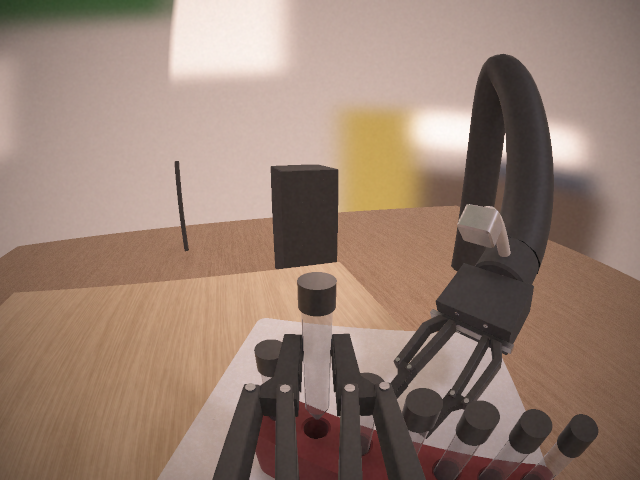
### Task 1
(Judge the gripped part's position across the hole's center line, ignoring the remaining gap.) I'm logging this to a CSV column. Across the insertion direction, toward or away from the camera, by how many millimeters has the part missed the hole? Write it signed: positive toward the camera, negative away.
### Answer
-8
